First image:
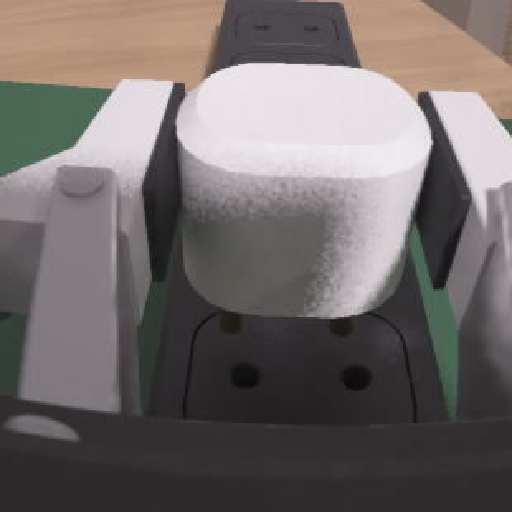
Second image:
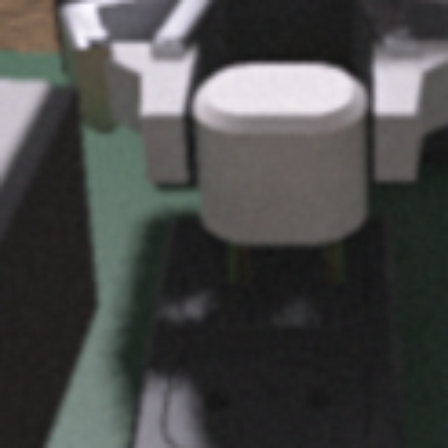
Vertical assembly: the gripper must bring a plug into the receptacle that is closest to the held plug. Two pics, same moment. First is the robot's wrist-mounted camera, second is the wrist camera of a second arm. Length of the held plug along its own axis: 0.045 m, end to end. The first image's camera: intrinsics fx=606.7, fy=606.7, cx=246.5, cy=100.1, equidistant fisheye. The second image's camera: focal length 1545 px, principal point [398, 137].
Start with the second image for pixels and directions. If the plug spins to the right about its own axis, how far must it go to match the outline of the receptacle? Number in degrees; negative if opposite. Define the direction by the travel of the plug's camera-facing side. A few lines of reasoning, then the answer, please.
Across its tip, its midline runs from [230, 282] to [343, 281]
Matched to the receptacle, that would run from [230, 282] to [343, 281]
So it's rolled about 0°
Final answer: 0
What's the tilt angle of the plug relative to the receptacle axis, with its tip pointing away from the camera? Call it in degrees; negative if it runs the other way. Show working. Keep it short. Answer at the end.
If it were straight, the plug would be seen about 55° from end-on
It's seen about 55° from end-on
Its upper end leans 55 - 55 = 0°
Final answer: 0
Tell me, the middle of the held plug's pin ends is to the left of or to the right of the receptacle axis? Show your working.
Tip at [286, 282], receptacle at [275, 284]
Gap along the axis ≈ 5.3 mm
Pushed straight in, it lands at [287, 302]
Its miss has a component of 11.7 px to the right
Scale that way ≈ 4.8 px/mm
Offset = 11.7 / 4.8 = 2.4 mm
Final answer: Right
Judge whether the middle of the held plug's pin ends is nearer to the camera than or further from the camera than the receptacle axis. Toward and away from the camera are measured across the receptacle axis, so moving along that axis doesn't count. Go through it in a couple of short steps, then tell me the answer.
The second image: tip at [286, 282], receptacle at [275, 284]
The first image: tip at [286, 328], receptacle at [300, 377]
Let g be the gap along the axis, d the offset away from the second image's camera, and s the offset to the right in the second image
s ≈ 2.4 mm
In the second image it looks 0.4 mm out along the axis: 0.82 g + 0.57 d = 0.4
In the first image it looks 8.2 mm out along the axis: 0.57 g - 0.81 d - 0.16 s = 8.2
Solving: g = 5.3 mm, d = -6.9 mm
Final answer: Nearer
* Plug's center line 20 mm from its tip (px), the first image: [293, 244]
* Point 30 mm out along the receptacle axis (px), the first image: [317, 253]
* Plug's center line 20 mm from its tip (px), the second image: [283, 199]
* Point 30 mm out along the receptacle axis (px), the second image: [270, 162]
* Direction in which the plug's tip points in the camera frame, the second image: [-0.01, 0.87, 0.49]
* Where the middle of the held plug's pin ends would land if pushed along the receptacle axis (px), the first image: [284, 346]
